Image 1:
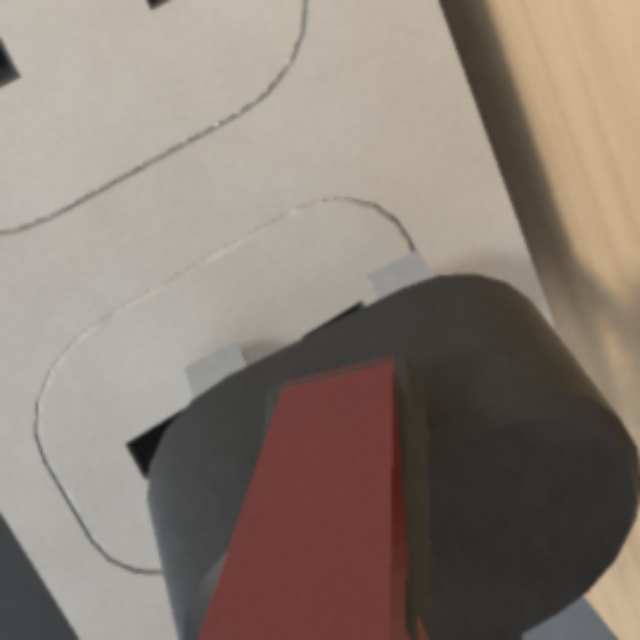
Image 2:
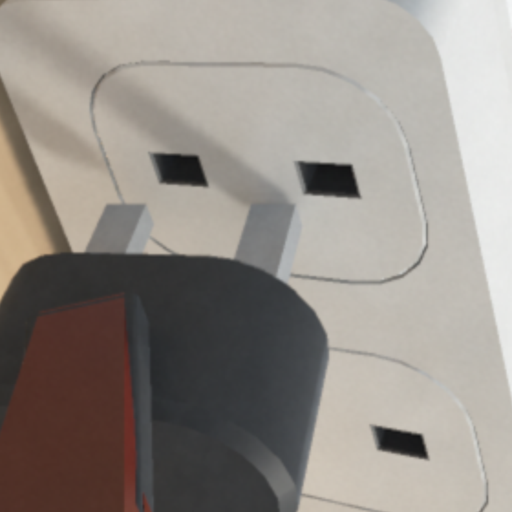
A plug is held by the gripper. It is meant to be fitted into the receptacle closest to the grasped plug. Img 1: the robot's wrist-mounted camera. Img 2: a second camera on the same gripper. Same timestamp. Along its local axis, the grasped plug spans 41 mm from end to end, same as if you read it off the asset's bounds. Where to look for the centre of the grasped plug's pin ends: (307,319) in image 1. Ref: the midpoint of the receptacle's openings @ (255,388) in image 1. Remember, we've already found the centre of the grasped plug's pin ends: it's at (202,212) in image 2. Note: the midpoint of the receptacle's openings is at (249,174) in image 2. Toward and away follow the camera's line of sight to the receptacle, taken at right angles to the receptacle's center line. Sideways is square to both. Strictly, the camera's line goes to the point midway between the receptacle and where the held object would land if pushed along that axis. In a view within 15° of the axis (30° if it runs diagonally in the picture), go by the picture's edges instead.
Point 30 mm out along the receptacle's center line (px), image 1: (362,565)
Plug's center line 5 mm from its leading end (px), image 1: (319,344)
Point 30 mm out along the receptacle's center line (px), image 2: (160,345)
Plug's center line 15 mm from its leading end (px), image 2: (172,295)
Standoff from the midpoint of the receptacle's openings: 1.8 mm
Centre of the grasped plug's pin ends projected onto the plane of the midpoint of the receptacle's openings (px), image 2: (206,203)
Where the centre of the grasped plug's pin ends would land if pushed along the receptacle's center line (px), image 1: (301,310)

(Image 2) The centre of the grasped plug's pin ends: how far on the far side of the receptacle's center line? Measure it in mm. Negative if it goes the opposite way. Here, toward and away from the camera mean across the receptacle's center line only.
+9.6

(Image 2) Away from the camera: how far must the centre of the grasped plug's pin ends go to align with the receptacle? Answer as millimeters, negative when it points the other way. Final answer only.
-9.6

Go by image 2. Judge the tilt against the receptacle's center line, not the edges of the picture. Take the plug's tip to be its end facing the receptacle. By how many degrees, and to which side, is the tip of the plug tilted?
7° to the left

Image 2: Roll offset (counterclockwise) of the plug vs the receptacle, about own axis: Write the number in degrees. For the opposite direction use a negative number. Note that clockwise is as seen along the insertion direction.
-1

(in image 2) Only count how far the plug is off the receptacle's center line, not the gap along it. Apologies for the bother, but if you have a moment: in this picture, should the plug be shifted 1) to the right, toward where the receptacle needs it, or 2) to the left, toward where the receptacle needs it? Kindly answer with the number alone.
1

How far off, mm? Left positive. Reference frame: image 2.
3.3 mm

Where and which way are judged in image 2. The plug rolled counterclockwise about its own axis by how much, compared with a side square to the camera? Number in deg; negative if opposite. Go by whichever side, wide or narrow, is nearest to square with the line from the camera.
+30

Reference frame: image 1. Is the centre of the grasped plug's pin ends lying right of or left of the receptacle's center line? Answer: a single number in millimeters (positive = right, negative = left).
+8.8

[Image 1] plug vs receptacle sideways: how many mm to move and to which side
8.8 mm, left
